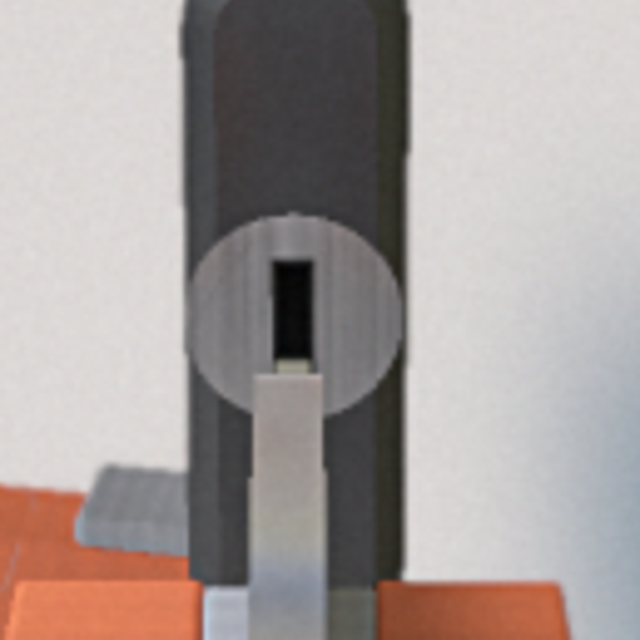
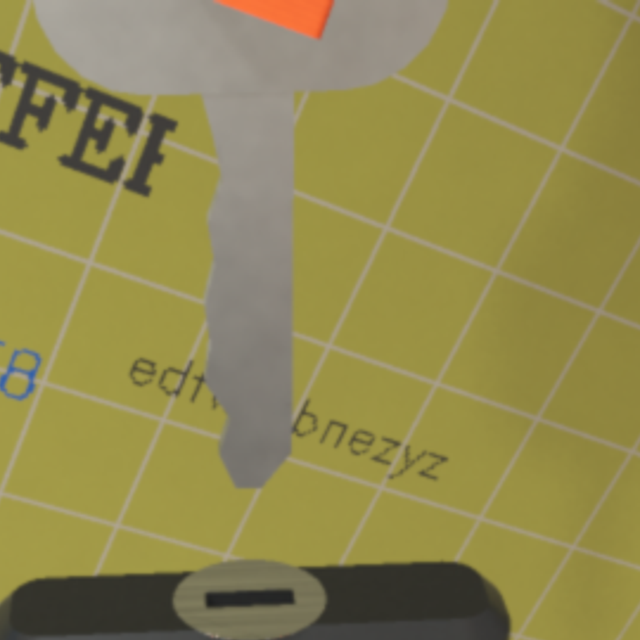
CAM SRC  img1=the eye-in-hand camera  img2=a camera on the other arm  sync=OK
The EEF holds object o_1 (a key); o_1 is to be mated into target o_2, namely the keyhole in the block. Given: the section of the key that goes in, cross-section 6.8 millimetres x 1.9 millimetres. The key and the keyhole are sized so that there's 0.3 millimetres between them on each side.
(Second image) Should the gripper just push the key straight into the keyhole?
Yes. It's lined up and straight, so slide it straight in.
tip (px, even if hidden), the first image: (292, 383)
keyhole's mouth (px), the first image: (293, 318)
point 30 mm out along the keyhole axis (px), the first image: (291, 515)
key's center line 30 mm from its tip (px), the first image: (290, 604)
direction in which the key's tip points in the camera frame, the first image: [0.00, -0.39, 0.92]
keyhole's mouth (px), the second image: (249, 598)
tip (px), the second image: (248, 482)
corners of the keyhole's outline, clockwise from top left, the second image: (204, 592), (292, 588), (295, 604), (205, 608)
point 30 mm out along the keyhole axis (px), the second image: (245, 246)
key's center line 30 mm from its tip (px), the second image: (242, 90)
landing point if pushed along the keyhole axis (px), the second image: (249, 598)
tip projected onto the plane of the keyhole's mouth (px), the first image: (293, 318)
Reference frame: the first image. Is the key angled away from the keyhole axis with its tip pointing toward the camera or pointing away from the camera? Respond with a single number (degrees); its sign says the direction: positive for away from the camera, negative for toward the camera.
0
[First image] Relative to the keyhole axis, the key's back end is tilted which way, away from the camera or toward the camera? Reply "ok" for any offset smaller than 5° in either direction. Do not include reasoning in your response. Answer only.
ok
